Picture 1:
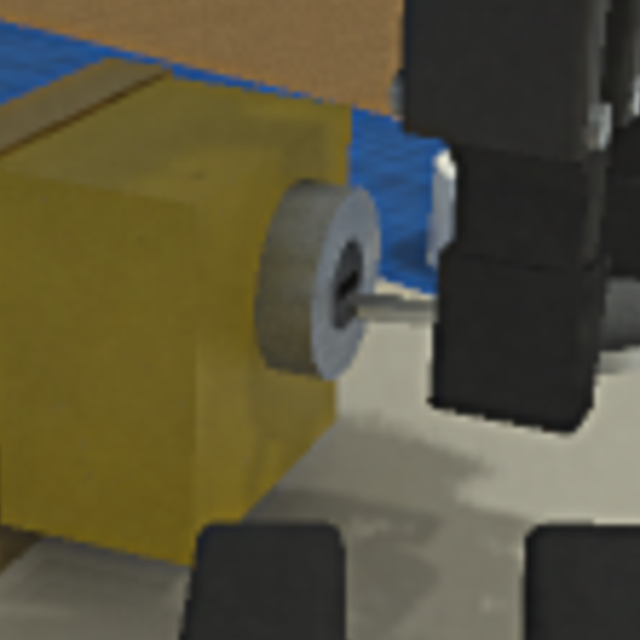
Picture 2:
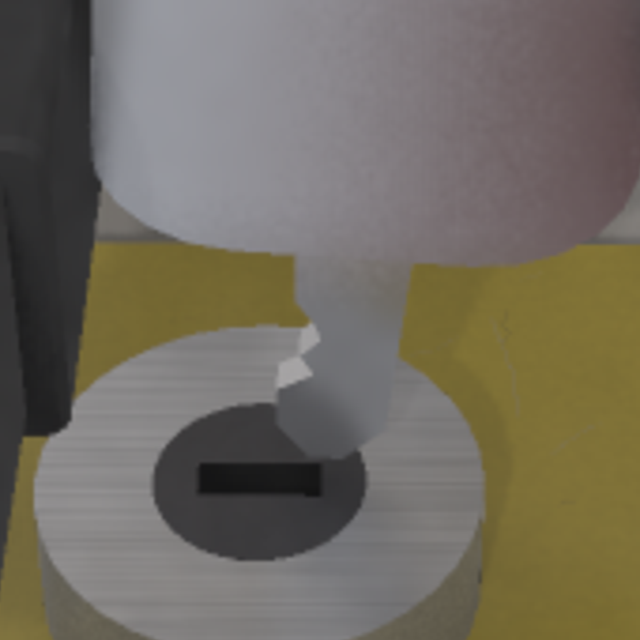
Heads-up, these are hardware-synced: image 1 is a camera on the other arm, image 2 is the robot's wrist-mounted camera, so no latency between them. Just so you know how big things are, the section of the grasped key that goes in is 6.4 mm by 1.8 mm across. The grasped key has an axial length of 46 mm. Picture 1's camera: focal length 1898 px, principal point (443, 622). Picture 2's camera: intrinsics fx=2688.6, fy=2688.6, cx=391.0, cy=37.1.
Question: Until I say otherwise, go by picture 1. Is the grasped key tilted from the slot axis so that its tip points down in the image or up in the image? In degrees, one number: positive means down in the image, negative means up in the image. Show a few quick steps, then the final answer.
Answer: Tip at (348, 304)
30 mm back along its center line: (560, 321)
If it were straight, that would be at (565, 345)
The difference has a component of 22.8 px up in the image
At about 7.87 px/mm, that's 22.8 / 7.87 = 2.9 mm
Its back end leans asin(2.9 / 30) = 6° that way, so its tip points down in the image
So: 6
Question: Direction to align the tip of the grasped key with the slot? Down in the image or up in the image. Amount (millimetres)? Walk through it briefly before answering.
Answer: Tip at (348, 304), slot at (346, 285)
Gap along the axis ≈ 1.7 mm
Pushed straight in, it lands at (336, 302)
Its miss has a component of 18.3 px down in the image
Scale that way ≈ 7.54 px/mm
Offset = 18.3 / 7.54 = 2.4 mm
So: up, 2.4 mm
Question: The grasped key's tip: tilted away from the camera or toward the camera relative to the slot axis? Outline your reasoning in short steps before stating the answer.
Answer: If it were straight, the grasped key would be seen about 72° from end-on
It's seen about 64° from end-on
Its back end leans 72 - 64 = 8° toward the camera, so its tip points away from the camera
So: away
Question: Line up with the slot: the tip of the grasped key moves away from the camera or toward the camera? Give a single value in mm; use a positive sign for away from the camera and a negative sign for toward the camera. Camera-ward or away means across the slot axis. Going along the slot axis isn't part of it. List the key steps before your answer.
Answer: Picture 1: tip at (348, 304), slot at (346, 285)
Picture 2: tip at (325, 445), slot at (259, 480)
Let g be the gap along the axis, d the offset away from picture 1's camera, and s the offset downward in picture 1
s ≈ 2.4 mm
In picture 1 it looks 0.7 mm out along the axis: 0.95 g + 0.31 d = 0.7
In picture 2 it looks 3.8 mm across the axis (right is positive): -0.91 d + 0.42 s = 3.8
Solving: g = 1.7 mm, d = -3.1 mm
So: 3.1
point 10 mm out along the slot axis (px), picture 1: (416, 298)
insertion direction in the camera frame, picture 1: [-0.95, -0.21, 0.23]
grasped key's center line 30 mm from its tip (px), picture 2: (373, 85)
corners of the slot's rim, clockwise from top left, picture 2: (198, 463), (322, 464), (321, 496), (196, 496)
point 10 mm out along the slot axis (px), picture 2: (255, 354)
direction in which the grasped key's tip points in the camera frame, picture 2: [-0.10, 0.70, 0.70]
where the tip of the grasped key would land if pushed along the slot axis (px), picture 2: (325, 466)
